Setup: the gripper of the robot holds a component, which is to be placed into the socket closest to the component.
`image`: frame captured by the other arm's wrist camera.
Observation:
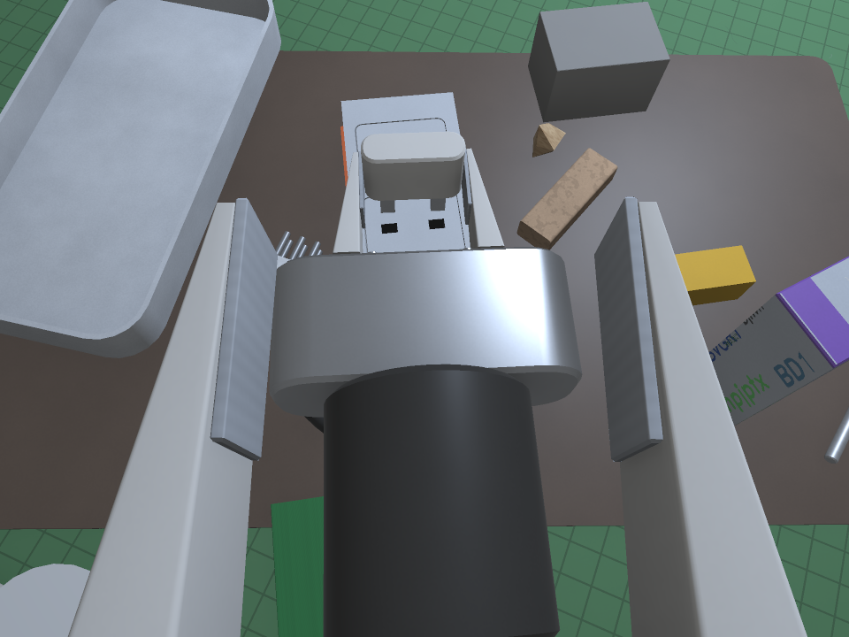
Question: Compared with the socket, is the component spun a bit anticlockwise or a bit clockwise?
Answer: clockwise
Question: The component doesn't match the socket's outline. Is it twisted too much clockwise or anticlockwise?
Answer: clockwise
